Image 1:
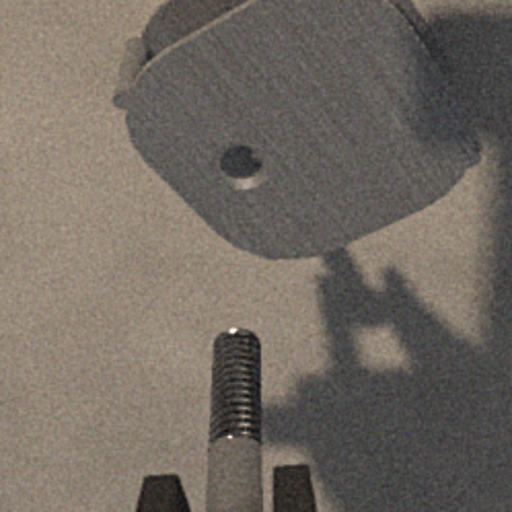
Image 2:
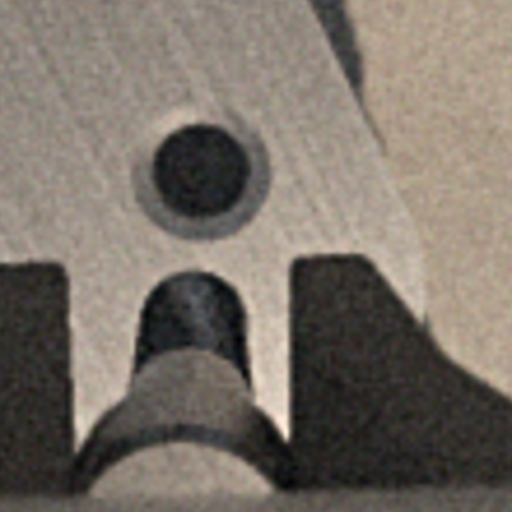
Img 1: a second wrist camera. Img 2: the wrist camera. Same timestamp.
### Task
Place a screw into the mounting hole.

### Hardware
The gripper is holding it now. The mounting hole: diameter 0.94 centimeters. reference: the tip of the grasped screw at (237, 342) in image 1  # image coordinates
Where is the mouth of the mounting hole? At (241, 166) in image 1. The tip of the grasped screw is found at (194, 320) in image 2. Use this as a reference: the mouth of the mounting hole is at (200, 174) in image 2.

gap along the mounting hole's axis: 43.3 mm

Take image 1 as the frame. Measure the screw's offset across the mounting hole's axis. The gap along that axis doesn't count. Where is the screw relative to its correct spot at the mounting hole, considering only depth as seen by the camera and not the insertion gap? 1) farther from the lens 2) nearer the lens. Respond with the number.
2
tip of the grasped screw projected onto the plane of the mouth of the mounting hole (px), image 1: (240, 161)
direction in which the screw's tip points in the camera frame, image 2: [0.03, -0.34, 0.94]
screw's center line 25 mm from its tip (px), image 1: (234, 502)
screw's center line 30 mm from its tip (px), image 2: (185, 482)
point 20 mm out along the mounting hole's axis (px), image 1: (240, 239)
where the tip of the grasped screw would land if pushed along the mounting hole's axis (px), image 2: (201, 189)
